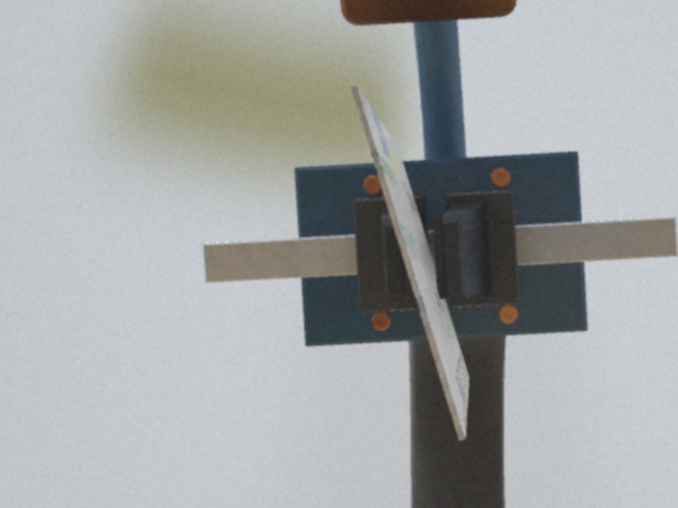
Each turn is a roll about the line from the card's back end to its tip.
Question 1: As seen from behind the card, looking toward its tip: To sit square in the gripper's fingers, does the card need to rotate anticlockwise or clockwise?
Anticlockwise
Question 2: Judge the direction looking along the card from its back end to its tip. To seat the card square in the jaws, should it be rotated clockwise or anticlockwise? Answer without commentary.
Anticlockwise
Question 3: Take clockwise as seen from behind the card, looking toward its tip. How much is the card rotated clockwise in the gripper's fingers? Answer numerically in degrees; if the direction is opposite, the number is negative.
14
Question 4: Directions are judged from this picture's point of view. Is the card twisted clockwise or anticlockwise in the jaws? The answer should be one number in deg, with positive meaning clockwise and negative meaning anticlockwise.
-14
